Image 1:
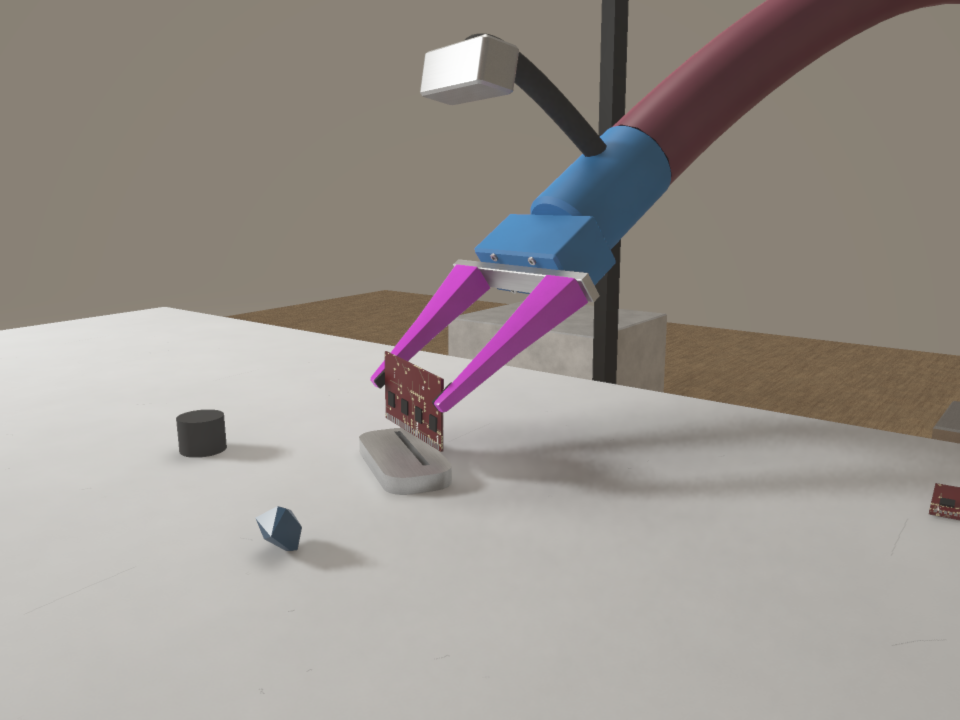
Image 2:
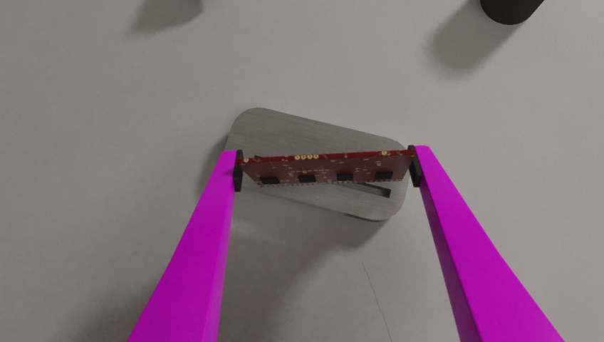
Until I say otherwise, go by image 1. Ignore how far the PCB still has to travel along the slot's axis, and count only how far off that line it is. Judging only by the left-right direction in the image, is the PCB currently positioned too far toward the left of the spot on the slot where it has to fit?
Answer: No
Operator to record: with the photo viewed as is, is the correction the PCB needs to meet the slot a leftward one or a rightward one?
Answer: Leftward
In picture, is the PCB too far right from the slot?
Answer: Yes
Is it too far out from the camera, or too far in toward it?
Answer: Too far out from the camera, 5 mm.
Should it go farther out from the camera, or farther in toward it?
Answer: Farther in toward the camera, 5 mm.
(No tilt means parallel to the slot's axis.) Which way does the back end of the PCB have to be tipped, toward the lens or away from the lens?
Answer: Away from the lens
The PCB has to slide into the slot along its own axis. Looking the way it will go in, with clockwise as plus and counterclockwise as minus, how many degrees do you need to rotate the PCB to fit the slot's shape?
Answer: +16.2°
